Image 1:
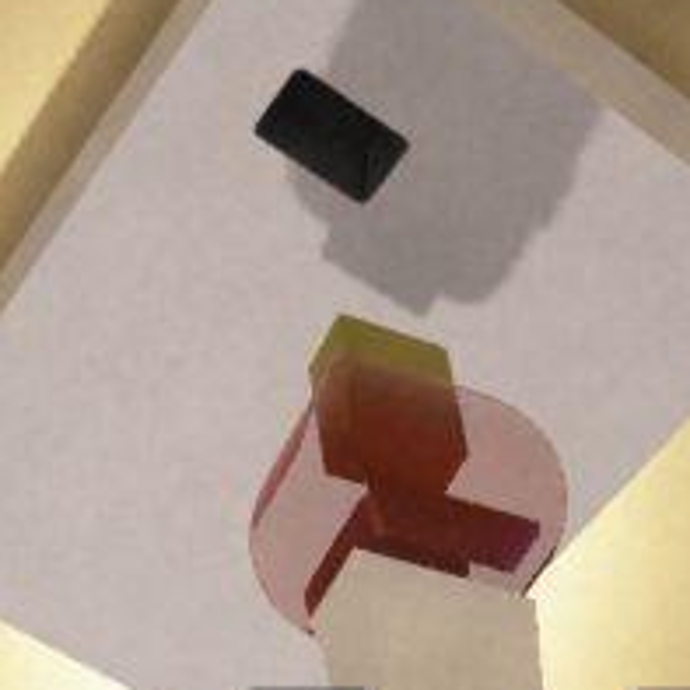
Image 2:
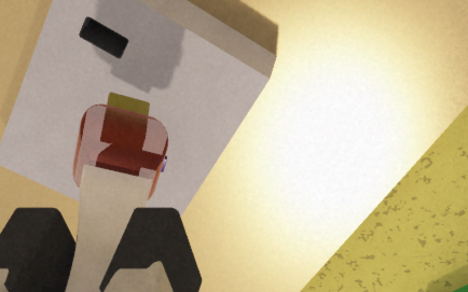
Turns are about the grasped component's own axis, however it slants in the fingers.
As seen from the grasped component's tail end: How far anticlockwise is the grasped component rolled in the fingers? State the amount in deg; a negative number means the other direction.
-28
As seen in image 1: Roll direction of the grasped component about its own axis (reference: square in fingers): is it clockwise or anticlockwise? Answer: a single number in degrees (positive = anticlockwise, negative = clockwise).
-28
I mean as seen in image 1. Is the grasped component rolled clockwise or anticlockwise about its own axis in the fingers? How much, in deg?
28 deg clockwise
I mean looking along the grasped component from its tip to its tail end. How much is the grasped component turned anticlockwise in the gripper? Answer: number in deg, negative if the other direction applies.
28
